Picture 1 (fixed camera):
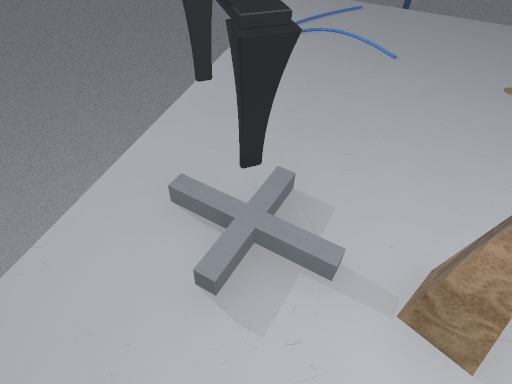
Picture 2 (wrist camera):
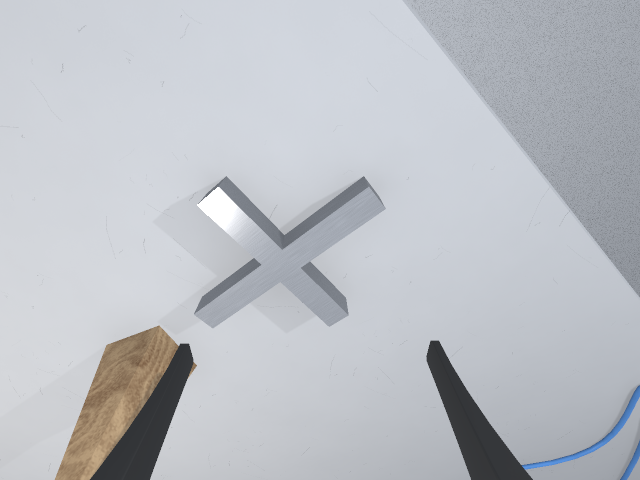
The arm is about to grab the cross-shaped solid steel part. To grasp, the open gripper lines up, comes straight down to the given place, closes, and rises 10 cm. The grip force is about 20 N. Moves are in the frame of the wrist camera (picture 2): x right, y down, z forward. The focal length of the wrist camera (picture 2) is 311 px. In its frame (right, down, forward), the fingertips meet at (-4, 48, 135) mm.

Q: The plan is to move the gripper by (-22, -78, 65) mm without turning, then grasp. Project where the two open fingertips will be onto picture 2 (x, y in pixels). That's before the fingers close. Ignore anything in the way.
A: (199, 193) and (359, 193)

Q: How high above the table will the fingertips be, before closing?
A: 13 mm

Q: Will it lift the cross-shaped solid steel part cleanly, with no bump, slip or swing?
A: No.
